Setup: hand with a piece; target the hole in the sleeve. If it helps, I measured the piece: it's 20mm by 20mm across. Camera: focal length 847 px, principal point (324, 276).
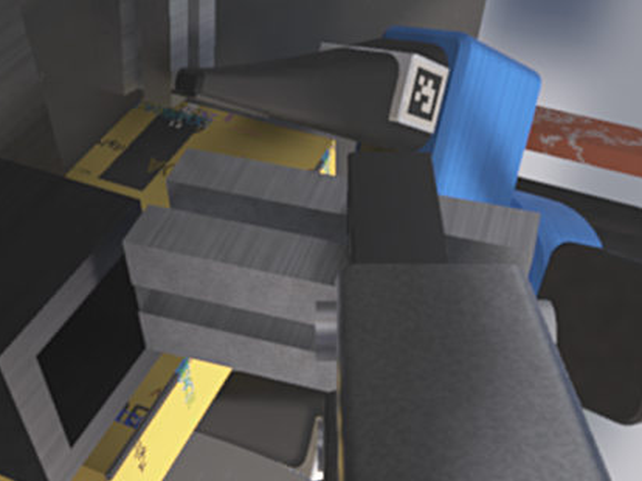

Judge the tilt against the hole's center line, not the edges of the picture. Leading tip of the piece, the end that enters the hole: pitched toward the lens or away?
Toward the lens
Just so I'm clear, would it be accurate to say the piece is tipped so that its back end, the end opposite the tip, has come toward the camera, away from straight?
No
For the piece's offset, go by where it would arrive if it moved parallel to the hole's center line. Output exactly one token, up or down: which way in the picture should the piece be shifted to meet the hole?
down
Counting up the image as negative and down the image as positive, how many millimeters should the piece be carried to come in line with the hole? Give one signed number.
+16.3 mm
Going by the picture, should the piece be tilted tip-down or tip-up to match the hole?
tip-up
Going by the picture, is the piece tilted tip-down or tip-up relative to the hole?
tip-down
